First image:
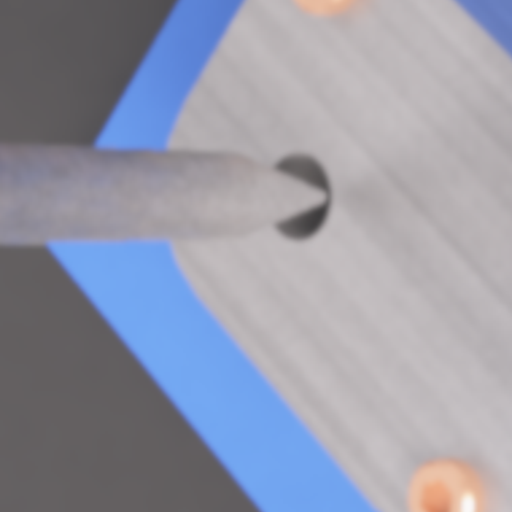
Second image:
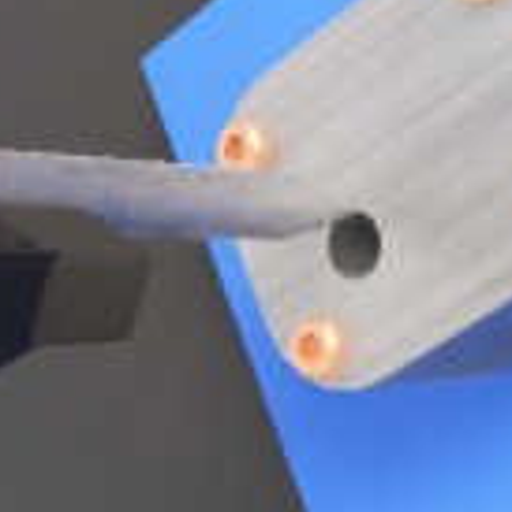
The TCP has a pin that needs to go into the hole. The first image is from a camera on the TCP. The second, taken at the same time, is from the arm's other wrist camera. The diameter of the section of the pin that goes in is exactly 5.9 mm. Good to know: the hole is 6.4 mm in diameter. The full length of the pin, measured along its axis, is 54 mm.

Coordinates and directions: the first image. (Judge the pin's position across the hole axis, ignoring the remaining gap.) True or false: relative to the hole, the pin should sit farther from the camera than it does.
True
